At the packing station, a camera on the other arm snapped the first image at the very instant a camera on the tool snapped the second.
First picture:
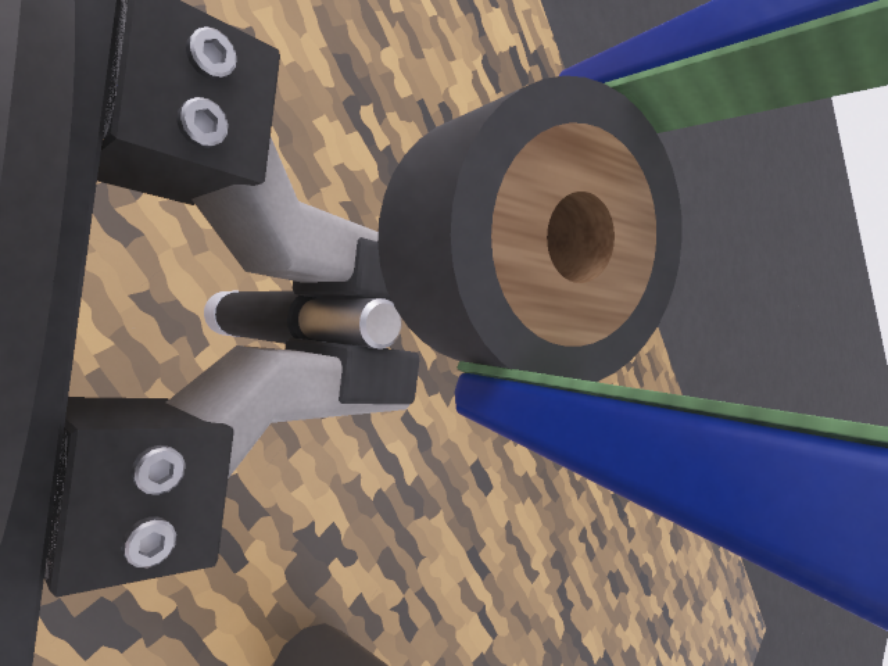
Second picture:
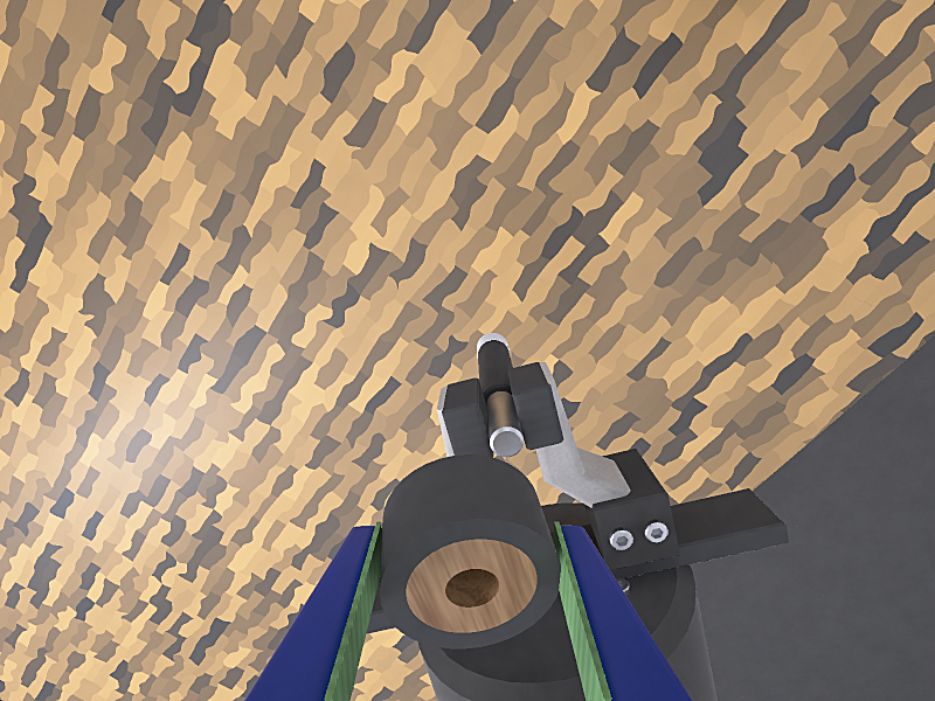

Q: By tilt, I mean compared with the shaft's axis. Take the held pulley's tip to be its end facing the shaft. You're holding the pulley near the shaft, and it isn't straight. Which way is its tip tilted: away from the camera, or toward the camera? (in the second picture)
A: toward

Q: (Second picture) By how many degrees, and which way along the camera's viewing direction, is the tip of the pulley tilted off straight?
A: 8° toward the camera

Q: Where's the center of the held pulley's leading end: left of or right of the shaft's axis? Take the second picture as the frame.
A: left

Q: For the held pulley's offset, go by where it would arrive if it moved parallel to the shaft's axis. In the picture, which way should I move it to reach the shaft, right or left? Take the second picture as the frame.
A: right

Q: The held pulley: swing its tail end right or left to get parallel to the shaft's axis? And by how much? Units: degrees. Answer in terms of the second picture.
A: left, 6 degrees

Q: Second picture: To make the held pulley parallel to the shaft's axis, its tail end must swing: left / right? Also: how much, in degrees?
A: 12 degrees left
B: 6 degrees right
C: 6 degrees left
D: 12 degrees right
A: C

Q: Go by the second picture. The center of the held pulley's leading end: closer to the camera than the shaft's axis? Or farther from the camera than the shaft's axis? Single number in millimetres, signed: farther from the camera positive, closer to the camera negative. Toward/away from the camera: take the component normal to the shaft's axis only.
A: 2.8

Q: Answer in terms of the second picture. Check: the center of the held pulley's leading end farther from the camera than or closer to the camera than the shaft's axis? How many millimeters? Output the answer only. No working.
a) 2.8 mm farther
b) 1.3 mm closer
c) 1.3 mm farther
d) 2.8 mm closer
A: a
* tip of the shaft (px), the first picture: (383, 323)
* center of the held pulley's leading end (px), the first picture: (486, 243)
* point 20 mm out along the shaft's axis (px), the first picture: (474, 330)
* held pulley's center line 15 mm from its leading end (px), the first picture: (574, 238)
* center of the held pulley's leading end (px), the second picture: (461, 515)
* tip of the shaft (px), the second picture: (507, 443)
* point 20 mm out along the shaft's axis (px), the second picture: (514, 495)
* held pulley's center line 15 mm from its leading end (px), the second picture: (471, 583)
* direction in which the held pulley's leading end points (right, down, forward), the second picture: [-0.11, -0.43, 0.89]
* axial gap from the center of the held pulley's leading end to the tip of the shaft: 21.3 mm
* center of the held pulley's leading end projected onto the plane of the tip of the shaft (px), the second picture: (462, 457)
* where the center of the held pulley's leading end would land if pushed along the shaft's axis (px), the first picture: (387, 254)

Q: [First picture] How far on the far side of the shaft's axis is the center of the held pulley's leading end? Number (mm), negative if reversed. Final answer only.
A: 1.0

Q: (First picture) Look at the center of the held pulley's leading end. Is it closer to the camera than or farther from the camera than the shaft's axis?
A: farther

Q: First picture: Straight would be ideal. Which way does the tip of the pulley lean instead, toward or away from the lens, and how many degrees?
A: Away from the lens, 10°

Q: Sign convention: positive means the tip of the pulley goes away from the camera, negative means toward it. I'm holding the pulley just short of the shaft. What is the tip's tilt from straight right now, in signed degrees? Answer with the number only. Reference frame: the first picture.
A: 10

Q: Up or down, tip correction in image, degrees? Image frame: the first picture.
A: Down 3°

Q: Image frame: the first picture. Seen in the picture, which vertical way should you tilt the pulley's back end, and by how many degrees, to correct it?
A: Up, 3°
